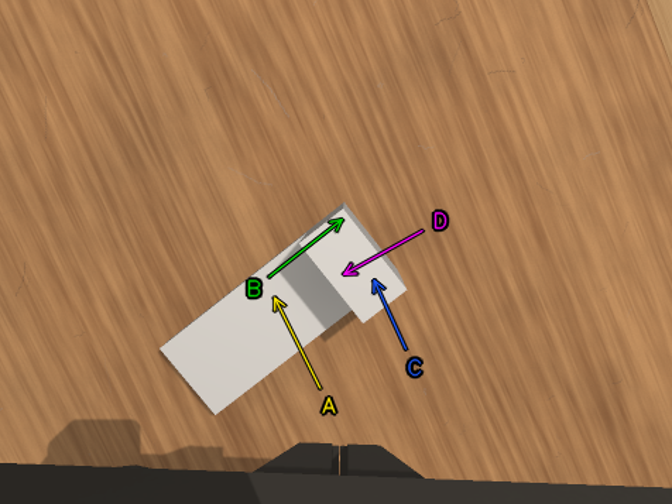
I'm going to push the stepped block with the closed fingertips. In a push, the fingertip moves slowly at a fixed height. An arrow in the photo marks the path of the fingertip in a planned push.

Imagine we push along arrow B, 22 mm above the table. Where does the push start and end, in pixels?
From (269, 276) to (341, 219)

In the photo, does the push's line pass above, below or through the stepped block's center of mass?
Above it

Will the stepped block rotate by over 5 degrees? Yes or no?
Yes
